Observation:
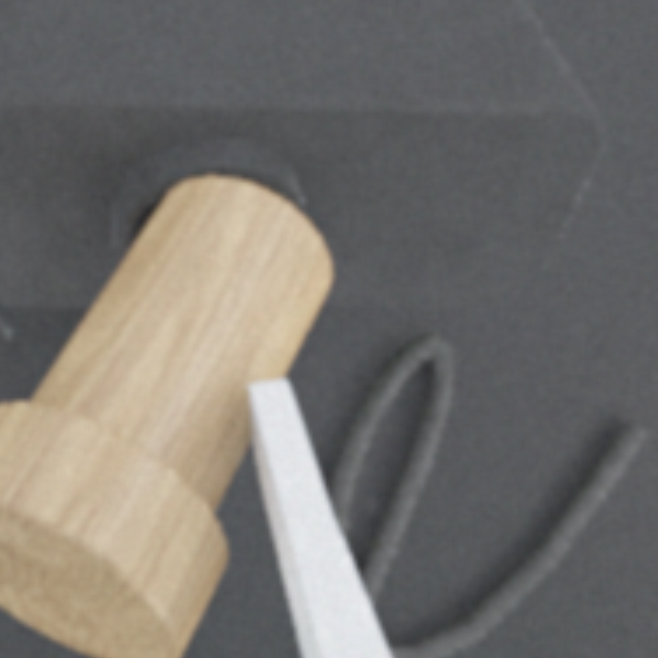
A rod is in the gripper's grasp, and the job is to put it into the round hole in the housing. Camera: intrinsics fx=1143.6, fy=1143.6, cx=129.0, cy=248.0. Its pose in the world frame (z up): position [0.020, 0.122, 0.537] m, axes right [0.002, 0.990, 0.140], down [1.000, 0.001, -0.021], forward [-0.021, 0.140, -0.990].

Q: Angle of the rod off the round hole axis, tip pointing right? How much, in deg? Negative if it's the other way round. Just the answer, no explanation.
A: 34
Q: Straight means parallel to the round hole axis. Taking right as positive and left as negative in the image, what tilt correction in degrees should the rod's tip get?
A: -34°
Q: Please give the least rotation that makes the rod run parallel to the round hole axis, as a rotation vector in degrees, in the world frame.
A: [-23, -10, 23]
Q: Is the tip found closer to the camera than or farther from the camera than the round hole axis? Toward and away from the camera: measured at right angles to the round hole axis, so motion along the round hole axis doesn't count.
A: closer
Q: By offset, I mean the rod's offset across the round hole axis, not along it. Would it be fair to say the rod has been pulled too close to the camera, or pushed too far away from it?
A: pulled
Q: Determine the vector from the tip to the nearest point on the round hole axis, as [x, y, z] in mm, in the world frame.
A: [7.2, -2.4, -7.2]
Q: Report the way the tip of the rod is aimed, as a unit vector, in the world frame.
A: [-0.70, 0.53, -0.47]
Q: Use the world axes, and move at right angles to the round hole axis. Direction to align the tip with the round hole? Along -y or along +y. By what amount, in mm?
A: 2.4 mm -y
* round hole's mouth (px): (212, 243)
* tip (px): (249, 237)
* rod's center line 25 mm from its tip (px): (173, 367)
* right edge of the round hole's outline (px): (297, 223)
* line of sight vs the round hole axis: 45 degrees
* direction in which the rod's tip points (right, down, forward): [0.46, -0.69, 0.56]
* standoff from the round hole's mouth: 9.6 mm
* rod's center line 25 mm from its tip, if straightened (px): (283, 370)
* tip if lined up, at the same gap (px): (222, 287)
